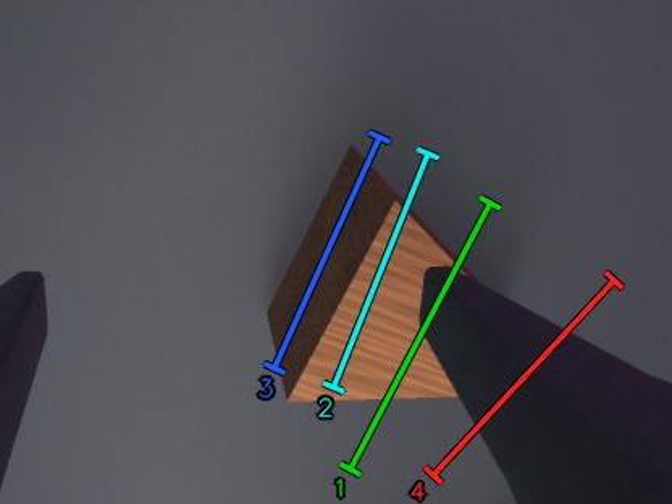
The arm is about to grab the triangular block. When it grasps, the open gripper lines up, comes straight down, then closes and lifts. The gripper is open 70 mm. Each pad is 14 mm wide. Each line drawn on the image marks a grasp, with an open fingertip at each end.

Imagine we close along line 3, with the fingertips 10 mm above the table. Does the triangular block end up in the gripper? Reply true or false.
true
